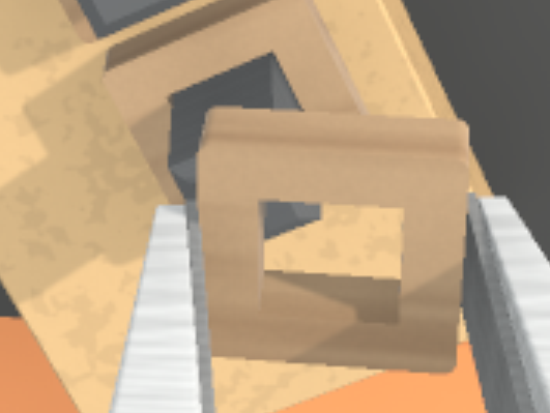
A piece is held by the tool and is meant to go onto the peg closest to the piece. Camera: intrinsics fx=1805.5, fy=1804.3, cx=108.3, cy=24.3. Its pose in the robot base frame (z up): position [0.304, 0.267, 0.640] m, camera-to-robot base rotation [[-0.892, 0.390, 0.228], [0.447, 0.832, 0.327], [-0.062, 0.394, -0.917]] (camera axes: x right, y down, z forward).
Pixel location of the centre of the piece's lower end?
(333, 218)

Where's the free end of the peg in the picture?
(245, 202)

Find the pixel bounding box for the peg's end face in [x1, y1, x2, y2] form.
[191, 154, 298, 248]

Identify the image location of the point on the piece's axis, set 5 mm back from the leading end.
(330, 249)

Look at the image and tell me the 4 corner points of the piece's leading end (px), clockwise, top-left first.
(206, 104), (469, 118), (455, 328), (209, 310)

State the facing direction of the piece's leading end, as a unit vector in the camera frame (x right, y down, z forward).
[0.16, -0.48, 0.86]

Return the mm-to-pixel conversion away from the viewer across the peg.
8.6

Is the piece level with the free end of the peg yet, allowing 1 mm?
No

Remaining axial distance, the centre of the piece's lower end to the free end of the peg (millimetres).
10.9 mm

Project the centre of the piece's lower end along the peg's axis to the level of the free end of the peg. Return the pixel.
(327, 166)

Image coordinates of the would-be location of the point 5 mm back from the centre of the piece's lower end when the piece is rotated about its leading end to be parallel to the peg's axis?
(336, 245)

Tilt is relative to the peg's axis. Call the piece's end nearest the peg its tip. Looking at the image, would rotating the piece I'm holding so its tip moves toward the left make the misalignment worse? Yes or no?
No

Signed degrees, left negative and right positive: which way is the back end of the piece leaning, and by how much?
-6°

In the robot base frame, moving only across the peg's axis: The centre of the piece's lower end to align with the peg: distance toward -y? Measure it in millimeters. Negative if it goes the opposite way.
-0.3

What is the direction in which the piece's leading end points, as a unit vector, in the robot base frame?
[-0.14, -0.05, -0.99]

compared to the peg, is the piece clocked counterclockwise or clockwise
clockwise

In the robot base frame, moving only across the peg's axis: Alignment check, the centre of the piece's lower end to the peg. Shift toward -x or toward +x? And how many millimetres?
+x, 9.4 mm

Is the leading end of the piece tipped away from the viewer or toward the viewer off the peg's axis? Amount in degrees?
Toward, 5 degrees

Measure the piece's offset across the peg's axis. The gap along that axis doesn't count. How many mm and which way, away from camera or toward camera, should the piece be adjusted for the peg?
3.7 mm away from the camera.

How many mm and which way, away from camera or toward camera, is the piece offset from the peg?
3.7 mm toward the camera.

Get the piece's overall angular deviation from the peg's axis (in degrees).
8 degrees
